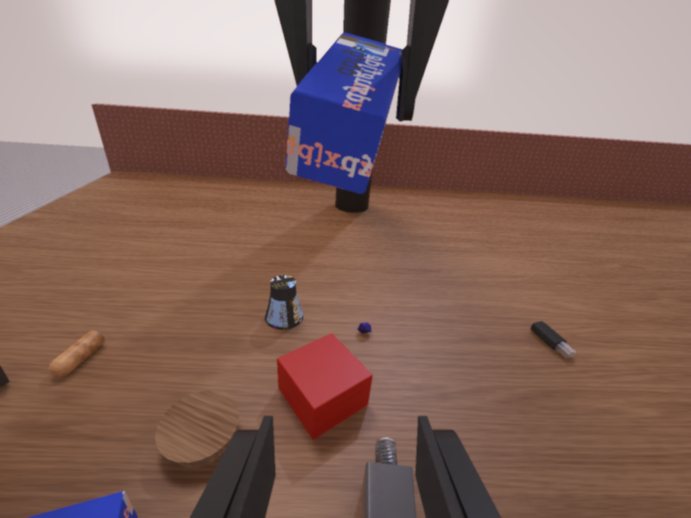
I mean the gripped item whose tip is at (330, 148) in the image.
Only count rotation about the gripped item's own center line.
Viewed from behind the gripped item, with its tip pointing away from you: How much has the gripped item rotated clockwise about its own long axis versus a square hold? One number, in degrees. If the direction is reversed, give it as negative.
-10
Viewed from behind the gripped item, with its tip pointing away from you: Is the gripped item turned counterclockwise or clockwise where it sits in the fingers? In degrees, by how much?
counterclockwise, 10 degrees
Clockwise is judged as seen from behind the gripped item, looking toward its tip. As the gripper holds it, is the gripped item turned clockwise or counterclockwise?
counterclockwise
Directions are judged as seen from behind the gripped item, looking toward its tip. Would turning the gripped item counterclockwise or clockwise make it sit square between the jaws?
clockwise
